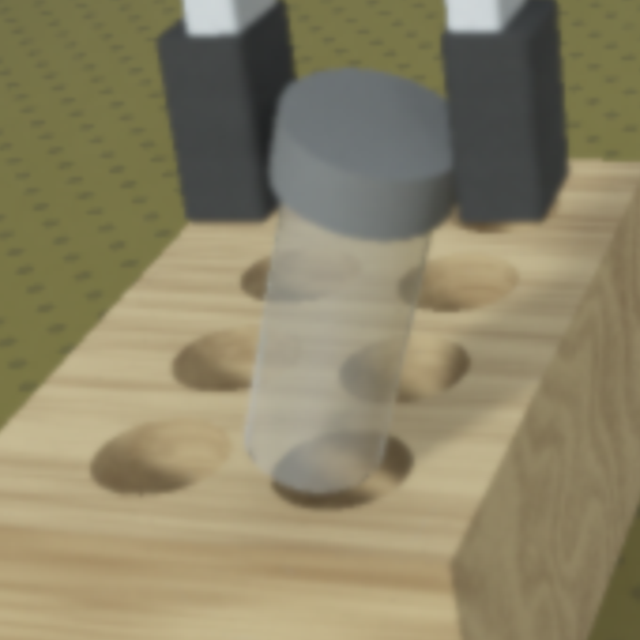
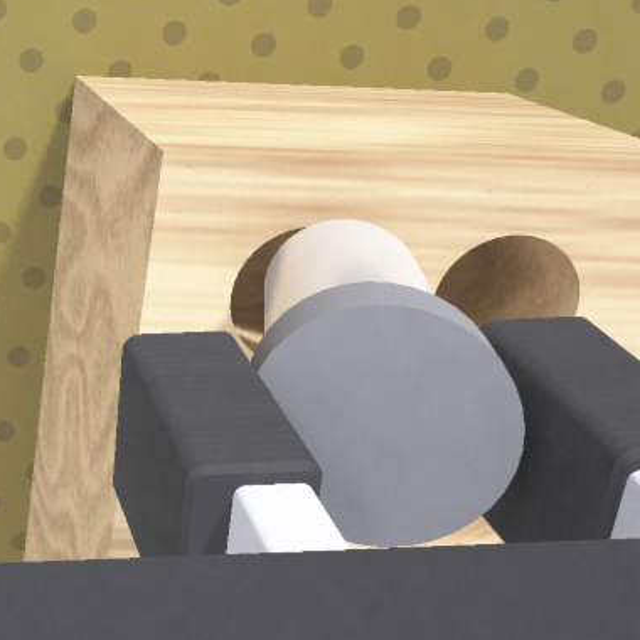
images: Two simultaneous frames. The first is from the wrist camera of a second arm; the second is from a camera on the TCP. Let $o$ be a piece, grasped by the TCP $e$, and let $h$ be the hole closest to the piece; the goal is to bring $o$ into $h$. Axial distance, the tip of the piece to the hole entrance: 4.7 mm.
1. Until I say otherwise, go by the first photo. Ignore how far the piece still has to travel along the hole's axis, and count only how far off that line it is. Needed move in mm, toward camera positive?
-2 mm

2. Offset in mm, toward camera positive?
2 mm

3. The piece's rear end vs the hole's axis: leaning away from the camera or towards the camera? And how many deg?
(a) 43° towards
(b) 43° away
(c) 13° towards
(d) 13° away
c

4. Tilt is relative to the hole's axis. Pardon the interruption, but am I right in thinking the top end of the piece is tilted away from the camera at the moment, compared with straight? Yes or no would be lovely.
No

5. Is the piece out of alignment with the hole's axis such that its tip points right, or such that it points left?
Left

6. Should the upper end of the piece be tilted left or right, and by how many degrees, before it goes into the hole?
Left, 15 degrees

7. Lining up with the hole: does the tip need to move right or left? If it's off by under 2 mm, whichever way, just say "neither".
Right

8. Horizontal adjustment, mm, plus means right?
3 mm

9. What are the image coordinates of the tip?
[313, 448]

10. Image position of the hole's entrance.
[342, 468]

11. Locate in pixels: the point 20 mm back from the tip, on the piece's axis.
[337, 319]

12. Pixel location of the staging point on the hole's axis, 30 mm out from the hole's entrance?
[301, 246]

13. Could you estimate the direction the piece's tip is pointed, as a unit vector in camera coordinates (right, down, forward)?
[-0.26, 0.72, 0.65]

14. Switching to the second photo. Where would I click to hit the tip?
[340, 289]

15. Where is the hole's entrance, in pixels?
[304, 297]

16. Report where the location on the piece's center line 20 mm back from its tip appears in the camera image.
[354, 336]

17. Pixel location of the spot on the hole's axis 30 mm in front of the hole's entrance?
[427, 409]

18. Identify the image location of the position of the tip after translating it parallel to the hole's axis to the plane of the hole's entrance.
[324, 275]

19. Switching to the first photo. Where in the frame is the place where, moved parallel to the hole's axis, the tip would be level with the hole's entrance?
[319, 481]

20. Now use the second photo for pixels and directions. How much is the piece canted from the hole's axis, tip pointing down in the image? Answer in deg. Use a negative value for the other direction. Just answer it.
+5

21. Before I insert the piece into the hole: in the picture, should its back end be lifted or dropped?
Dropped
